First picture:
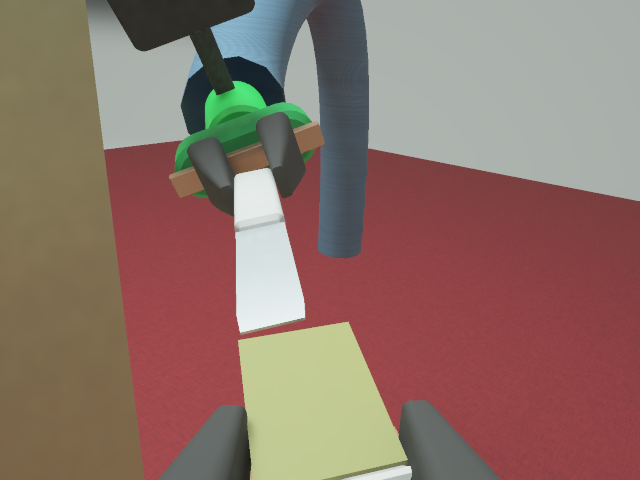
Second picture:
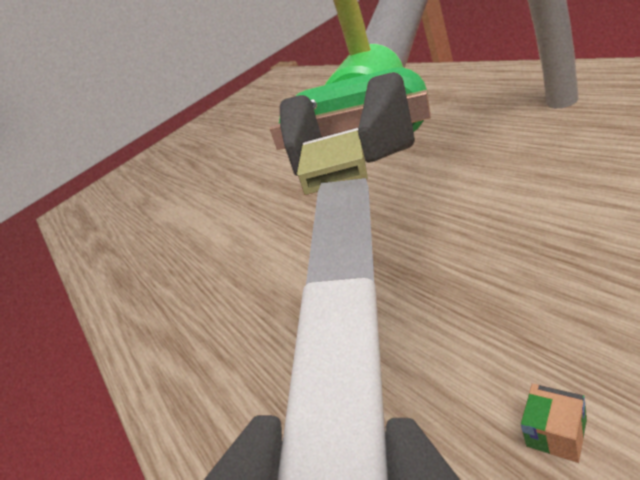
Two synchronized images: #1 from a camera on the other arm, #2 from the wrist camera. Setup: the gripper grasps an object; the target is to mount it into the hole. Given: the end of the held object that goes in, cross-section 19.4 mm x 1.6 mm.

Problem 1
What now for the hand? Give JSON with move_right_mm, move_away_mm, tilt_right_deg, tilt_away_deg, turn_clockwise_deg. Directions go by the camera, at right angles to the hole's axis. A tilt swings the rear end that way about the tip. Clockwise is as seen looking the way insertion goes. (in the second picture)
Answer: {"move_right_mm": -4.3, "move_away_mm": 1.1, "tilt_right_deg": 2, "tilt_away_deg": -5, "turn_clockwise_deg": -7}
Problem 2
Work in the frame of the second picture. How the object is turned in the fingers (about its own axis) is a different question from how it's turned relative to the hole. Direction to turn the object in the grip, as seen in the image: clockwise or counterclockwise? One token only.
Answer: clockwise
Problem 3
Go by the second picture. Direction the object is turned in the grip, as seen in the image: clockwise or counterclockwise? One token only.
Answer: counterclockwise
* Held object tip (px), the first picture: [273, 326]
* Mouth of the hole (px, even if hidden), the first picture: [295, 344]
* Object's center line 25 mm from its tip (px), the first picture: [267, 279]
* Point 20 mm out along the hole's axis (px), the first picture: [282, 298]
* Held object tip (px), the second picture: [343, 181]
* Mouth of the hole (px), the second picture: [332, 176]
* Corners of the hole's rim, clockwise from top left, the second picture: [305, 178], [357, 165], [360, 175], [308, 188]
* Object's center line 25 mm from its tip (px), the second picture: [342, 214]
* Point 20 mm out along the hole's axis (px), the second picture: [332, 196]
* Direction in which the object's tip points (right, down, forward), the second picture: [0.06, -0.57, 0.82]
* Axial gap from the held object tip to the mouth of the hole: 8.4 mm
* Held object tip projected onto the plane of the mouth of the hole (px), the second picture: [343, 174]
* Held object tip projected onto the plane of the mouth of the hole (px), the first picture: [277, 347]
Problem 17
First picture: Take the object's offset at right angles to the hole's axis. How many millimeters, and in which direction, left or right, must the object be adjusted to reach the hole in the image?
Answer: 4.4 mm, right
